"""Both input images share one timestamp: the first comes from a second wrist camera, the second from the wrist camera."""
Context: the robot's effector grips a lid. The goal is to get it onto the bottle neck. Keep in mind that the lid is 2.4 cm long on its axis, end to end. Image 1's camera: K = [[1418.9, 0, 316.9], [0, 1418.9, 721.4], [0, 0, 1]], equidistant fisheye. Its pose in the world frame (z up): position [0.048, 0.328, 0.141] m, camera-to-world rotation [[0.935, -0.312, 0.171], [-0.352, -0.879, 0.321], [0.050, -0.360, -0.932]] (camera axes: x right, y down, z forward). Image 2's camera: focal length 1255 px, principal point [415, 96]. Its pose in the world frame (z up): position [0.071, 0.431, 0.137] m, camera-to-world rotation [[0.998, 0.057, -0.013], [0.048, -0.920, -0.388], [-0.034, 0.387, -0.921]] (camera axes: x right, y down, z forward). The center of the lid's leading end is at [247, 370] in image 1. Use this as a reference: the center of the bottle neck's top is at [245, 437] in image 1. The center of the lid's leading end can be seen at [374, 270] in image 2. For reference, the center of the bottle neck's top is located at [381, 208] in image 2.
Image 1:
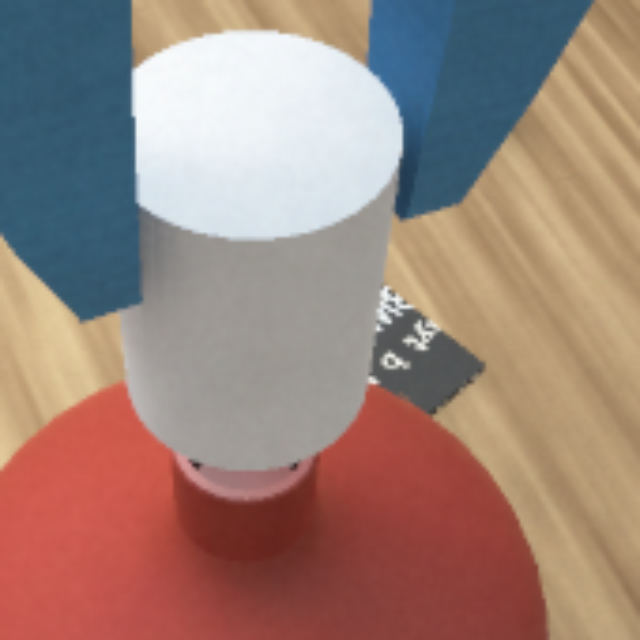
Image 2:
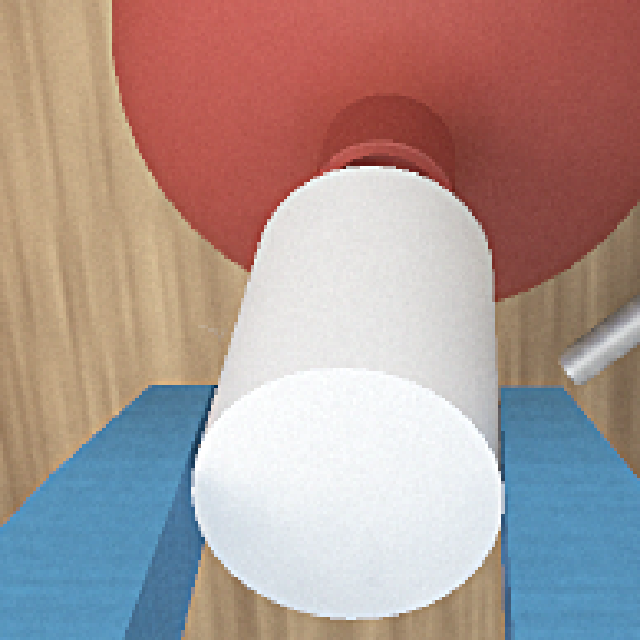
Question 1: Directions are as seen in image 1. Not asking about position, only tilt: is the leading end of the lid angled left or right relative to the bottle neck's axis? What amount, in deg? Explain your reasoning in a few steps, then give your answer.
Leading end at [247, 370]
20 mm back along its center line: [251, 178]
If it were straight, that would be at [250, 179]
The difference has a component of 0.8 px right
At about 16.92 px/mm, that's 0.8 / 16.92 = 0.0 mm
Its back end leans asin(0.0 / 20) = 0° that way
Final answer: 0°
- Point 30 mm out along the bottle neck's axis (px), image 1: [249, 166]
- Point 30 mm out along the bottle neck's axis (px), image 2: [351, 454]
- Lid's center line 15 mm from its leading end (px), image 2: [359, 396]
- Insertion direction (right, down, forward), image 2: [0.03, -0.39, 0.92]
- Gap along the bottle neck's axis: 9.2 mm
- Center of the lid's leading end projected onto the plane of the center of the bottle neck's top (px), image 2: [382, 211]
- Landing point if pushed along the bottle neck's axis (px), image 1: [246, 439]
